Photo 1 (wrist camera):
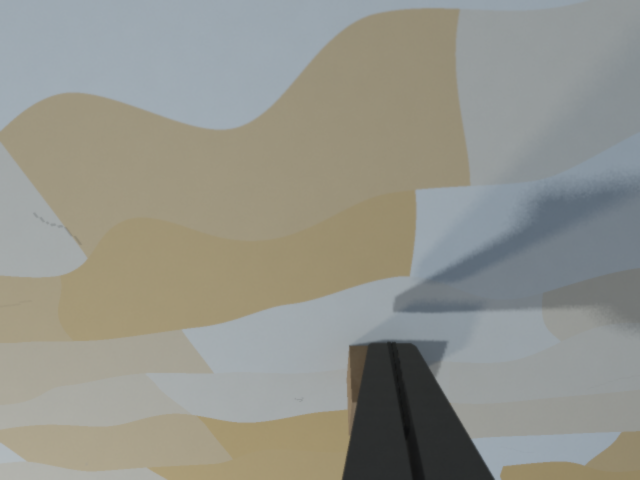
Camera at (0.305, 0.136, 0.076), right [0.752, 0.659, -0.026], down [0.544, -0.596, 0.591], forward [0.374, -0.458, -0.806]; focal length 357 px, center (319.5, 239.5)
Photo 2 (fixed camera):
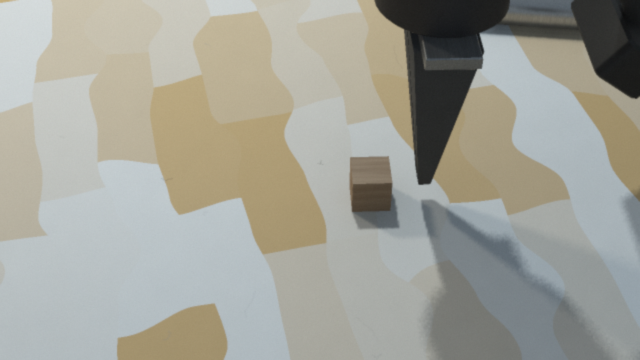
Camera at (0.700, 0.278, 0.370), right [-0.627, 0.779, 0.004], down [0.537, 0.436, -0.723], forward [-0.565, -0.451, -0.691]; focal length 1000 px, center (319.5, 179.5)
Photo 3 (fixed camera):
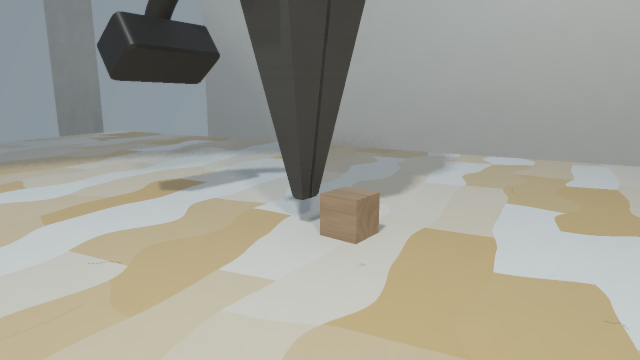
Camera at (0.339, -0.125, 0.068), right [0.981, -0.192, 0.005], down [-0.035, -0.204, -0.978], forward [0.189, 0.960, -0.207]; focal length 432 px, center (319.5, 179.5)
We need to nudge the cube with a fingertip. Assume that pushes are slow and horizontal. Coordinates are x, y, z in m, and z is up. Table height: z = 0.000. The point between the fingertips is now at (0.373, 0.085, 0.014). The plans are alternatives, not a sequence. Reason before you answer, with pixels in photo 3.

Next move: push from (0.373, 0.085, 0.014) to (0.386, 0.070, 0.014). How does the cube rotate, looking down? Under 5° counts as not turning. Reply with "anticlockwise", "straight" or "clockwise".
Center of mass: (349, 213)
Path: (305, 197) to (337, 203)
The line of the push goes through the center of mass.
That leaves almost no lever to turn it.
Answer: straight

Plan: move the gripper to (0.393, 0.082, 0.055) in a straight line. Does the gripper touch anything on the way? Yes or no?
Path of the gripper's tip: (305, 197) to (346, 115)
Height above the table: 0.014 m to 0.055 m
Nothing is in the way.
Answer: No
